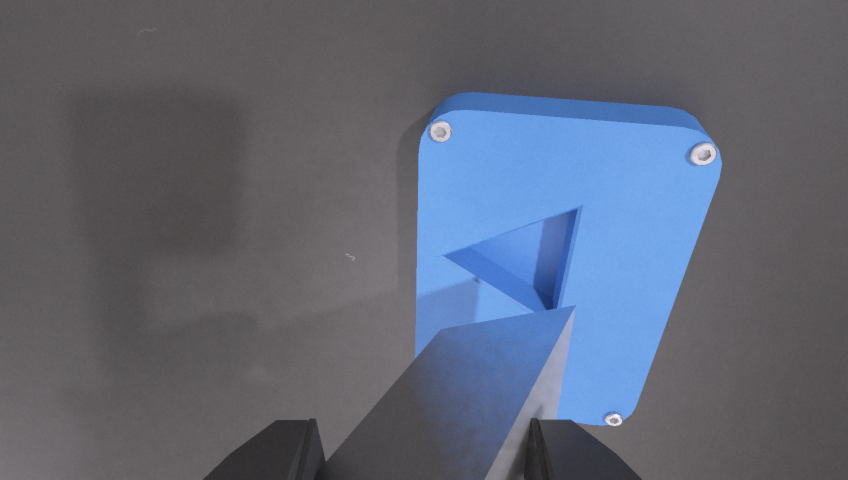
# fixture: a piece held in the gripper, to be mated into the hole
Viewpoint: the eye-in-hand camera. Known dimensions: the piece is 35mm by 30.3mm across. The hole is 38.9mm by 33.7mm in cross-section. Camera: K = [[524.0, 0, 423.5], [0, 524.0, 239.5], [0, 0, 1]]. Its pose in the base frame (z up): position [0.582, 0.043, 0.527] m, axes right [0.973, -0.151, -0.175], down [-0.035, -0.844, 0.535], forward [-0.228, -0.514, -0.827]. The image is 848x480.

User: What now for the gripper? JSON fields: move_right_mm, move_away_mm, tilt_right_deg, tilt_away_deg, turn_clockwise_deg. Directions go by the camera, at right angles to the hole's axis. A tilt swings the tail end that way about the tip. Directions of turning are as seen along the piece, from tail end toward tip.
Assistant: {"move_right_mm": -0.3, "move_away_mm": -2.1, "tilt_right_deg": 19, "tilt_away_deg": 7, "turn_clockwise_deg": 2}

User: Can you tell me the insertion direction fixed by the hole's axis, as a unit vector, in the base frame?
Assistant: [0.00, 0.00, -1.00]

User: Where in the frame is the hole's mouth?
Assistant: (523, 267)

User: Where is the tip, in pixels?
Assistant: (521, 353)

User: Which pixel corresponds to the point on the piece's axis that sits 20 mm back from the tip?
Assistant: (487, 410)

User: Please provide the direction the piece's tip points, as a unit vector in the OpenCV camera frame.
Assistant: [0.49, -0.40, 0.78]

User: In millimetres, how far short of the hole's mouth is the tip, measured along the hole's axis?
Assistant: 31 mm

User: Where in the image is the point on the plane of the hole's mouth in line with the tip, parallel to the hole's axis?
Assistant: (524, 273)
